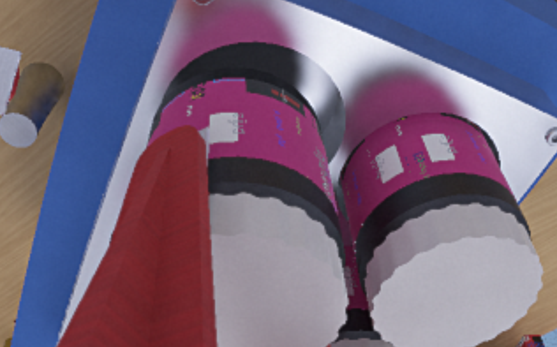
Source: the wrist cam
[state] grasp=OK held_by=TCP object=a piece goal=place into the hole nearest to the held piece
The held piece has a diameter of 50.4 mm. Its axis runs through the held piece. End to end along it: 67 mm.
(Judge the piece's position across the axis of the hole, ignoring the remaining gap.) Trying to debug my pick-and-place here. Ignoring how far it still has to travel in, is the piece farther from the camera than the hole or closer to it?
Farther
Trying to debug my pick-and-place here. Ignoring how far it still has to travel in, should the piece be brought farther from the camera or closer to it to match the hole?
Closer
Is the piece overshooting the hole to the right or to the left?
left
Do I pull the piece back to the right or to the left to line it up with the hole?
right
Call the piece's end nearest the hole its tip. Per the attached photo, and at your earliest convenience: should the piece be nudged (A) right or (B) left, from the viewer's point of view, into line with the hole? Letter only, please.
A
